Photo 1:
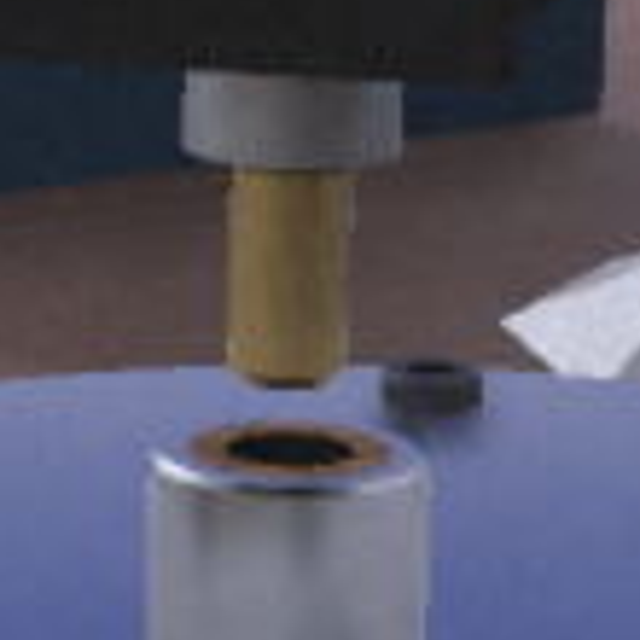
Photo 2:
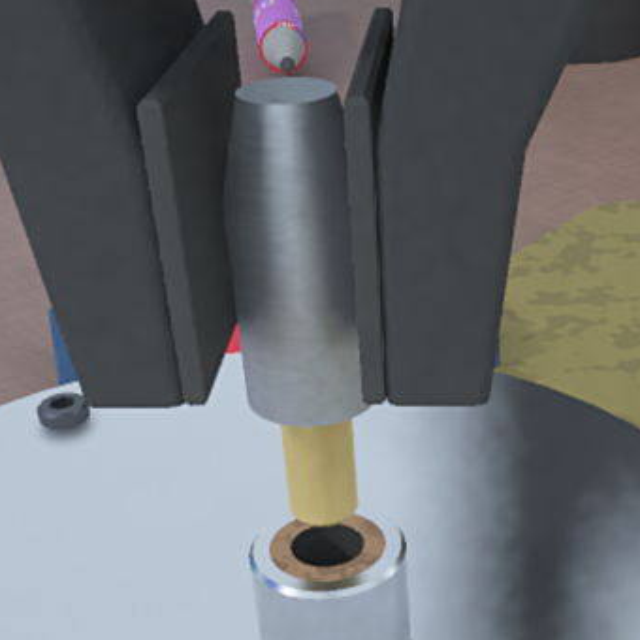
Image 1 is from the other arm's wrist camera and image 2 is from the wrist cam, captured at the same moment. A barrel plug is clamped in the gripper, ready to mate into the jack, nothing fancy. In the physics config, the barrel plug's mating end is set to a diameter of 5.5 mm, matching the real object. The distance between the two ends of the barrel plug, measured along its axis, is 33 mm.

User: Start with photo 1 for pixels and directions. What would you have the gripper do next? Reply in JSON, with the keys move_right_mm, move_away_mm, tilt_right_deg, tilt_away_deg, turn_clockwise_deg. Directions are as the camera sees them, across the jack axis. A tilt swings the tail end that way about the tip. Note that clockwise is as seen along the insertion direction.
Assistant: {"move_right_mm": 0.2, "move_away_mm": 0.0, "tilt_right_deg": 0, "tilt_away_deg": 0, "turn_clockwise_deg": 0}
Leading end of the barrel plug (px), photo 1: [287, 380]
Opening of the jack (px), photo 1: [289, 450]
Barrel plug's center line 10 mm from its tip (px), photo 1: [291, 168]
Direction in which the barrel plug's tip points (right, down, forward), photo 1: [-0.01, 0.99, 0.14]
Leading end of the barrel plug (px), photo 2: [324, 513]
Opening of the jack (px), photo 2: [327, 545]
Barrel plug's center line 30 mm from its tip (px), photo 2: [290, 139]
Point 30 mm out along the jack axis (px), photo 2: [294, 188]
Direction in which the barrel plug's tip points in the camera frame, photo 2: [0.02, 0.83, 0.56]
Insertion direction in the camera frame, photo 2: [0.02, 0.83, 0.56]
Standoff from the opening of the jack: 3.3 mm
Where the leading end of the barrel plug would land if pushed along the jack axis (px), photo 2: [327, 546]
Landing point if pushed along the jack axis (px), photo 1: [285, 450]
